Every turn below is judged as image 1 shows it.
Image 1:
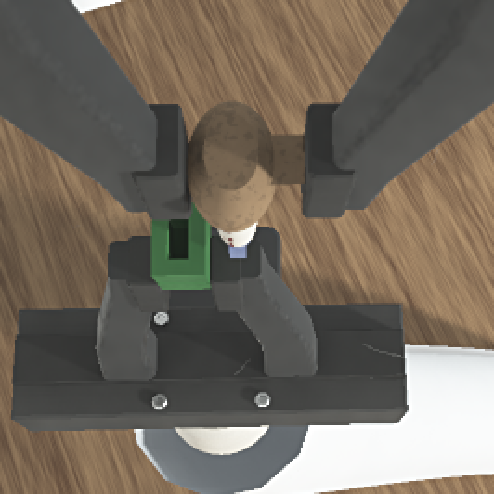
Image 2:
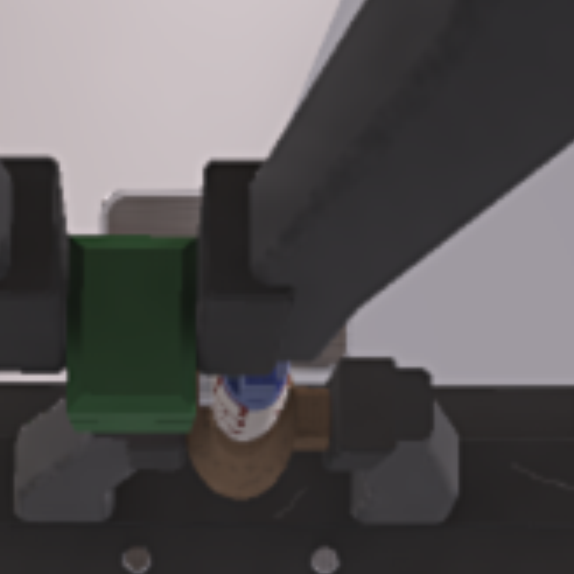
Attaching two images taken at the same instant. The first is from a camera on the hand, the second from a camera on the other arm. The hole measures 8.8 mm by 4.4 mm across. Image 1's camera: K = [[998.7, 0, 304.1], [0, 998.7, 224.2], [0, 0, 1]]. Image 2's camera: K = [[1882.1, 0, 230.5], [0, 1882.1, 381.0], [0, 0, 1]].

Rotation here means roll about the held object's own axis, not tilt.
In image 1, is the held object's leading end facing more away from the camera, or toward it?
away
